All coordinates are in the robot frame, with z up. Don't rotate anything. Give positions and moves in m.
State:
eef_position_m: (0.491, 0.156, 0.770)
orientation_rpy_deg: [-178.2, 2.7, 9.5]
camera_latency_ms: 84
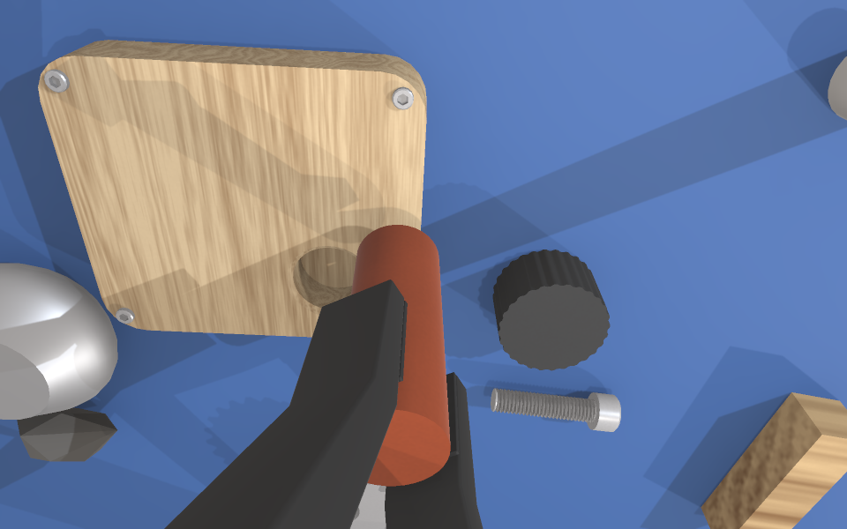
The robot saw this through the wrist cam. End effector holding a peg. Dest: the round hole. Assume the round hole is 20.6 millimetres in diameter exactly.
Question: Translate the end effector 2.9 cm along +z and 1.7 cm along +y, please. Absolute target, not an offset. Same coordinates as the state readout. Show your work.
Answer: Now at (0.491, 0.156, 0.770)
Move by (0.000, 0.017, 0.029)
x: 0.491 + 0.000 = 0.491
y: 0.156 + 0.017 = 0.173
z: 0.770 + 0.029 = 0.799
Answer: (0.491, 0.173, 0.799)

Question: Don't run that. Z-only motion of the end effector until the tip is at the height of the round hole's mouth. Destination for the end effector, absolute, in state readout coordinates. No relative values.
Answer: (0.491, 0.156, 0.761)

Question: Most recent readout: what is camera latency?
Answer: 84 ms
